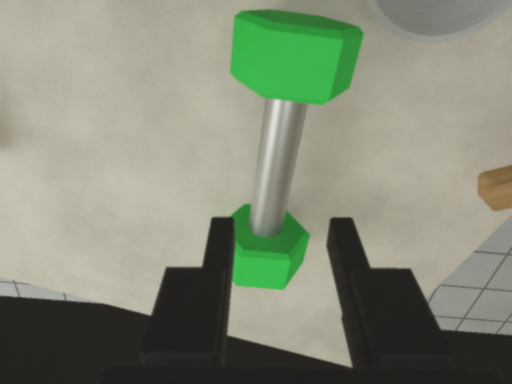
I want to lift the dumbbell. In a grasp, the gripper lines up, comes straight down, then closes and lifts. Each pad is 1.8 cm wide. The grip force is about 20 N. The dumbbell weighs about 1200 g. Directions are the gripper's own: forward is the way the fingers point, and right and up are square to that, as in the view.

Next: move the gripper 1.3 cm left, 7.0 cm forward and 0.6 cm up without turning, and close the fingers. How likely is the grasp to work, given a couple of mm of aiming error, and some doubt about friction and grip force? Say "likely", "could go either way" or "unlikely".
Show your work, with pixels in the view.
Open fingertips: (221, 151) and (289, 151)
Their height above the table: 2.9 cm
Way in: a finger hits the dumbbell at (293, 147).
Answer: unlikely
